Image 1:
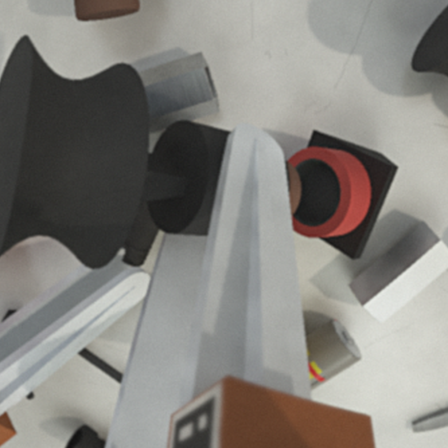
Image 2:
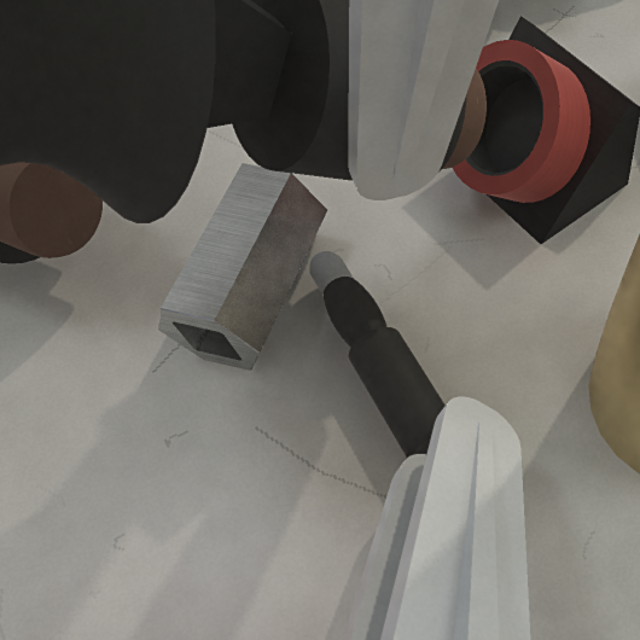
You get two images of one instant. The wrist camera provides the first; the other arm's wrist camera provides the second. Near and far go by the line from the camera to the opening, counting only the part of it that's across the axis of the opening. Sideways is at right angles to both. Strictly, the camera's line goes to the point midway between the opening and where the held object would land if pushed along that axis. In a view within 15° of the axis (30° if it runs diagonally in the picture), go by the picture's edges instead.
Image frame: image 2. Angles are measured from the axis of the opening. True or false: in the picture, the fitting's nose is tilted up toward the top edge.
True
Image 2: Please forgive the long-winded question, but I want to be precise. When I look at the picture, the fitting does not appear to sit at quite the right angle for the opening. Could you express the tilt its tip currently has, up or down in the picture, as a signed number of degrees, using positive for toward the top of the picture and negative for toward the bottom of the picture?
+5°
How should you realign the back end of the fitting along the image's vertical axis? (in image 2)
Tilt it up
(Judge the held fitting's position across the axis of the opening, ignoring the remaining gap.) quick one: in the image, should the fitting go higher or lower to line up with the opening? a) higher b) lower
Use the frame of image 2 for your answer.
a
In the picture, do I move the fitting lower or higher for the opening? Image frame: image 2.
Move it higher in the picture.
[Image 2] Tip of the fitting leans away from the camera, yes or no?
No
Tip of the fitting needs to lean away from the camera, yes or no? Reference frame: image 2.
Yes
